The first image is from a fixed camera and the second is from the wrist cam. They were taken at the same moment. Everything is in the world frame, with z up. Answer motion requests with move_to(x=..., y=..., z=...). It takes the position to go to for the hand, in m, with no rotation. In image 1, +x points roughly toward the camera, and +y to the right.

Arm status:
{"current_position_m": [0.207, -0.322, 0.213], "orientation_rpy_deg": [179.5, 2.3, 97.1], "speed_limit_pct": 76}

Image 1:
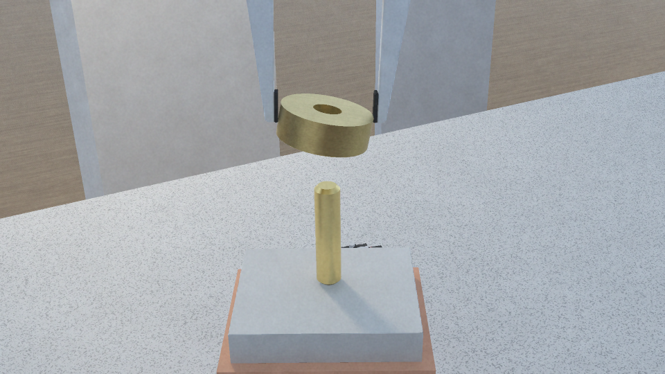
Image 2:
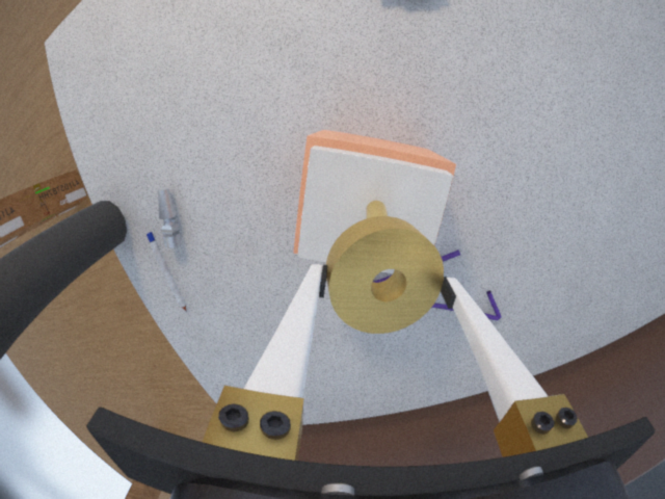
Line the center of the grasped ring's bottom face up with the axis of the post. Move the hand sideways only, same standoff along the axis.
move_to(x=0.206, y=-0.320, z=0.213)
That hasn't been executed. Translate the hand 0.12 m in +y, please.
move_to(x=0.207, y=-0.202, z=0.213)
